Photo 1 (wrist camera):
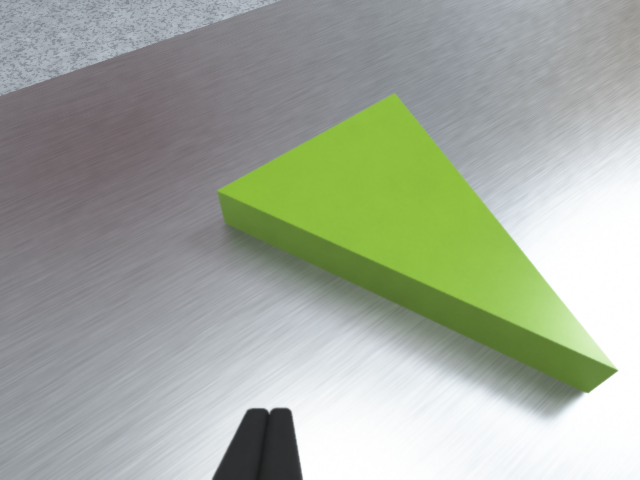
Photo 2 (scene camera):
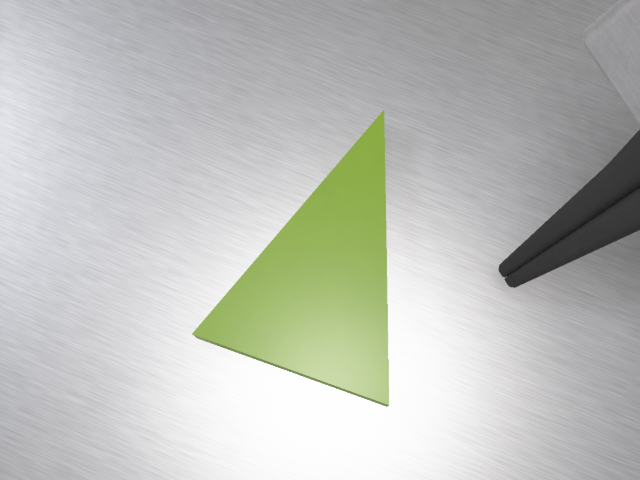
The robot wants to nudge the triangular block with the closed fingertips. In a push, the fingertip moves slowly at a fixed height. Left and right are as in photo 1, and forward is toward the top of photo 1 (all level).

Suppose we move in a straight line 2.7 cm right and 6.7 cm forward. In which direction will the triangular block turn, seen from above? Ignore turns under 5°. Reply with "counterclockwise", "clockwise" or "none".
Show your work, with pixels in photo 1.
The push goes from (269, 424) to (370, 204).
In photo 1, it goes mostly up.
The center of mass is at (388, 212). Projected to the push's height, it's at (387, 216).
The push's line passes left of the center of mass.
Pushing up, left of the center of mass, turns it clockwise.
Answer: clockwise
